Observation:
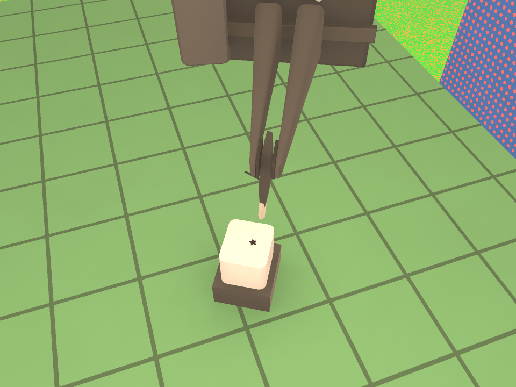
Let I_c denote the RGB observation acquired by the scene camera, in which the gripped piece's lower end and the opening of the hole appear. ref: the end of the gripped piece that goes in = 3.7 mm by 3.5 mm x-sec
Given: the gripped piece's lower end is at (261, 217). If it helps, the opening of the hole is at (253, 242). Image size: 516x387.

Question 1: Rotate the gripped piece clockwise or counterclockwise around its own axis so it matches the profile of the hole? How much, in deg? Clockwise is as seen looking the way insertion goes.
Hard to tell from this view: somewhere between 15° counterclockwise and 57° counterclockwise. I'd look again from closer, or from another side.

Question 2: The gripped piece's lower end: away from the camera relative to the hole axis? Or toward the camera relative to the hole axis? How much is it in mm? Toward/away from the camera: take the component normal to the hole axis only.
Away, 8 mm

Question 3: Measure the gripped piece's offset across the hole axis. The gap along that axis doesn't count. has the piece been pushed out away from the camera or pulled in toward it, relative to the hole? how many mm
pushed out away from the camera, 8 mm

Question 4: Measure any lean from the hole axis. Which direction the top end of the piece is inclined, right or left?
It is inclined to the right.

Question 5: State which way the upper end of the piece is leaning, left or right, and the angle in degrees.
Right, 3 degrees

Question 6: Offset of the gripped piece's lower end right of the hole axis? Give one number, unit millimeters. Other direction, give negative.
4

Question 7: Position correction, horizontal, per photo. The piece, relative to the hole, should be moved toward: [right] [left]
Left

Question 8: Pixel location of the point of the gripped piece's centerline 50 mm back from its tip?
(267, 150)

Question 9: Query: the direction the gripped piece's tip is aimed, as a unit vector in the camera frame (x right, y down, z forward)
[-0.06, 0.65, 0.75]

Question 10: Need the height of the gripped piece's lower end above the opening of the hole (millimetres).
12 mm

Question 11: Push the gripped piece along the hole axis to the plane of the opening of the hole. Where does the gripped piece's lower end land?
(261, 230)
